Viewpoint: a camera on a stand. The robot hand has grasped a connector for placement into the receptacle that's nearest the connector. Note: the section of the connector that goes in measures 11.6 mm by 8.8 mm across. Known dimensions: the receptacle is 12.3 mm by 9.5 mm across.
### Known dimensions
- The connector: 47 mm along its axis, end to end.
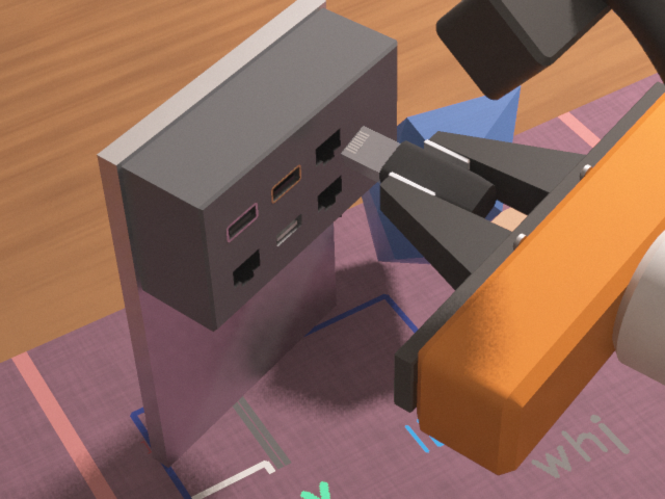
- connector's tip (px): (353, 145)
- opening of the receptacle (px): (328, 147)
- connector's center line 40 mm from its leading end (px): (464, 199)
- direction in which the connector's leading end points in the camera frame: [-0.79, -0.42, 0.45]
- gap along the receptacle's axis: 9.7 mm
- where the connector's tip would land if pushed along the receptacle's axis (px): (328, 133)
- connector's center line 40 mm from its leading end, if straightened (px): (464, 199)

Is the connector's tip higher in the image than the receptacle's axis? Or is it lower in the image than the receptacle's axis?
higher

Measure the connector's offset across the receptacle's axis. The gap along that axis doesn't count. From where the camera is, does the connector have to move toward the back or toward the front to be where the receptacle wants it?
back

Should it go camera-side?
No.

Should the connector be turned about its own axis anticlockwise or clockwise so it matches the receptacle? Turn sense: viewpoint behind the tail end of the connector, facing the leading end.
clockwise

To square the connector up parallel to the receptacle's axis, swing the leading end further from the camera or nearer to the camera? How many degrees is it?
0°
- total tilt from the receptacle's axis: 0°
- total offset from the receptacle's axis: 5.5 mm
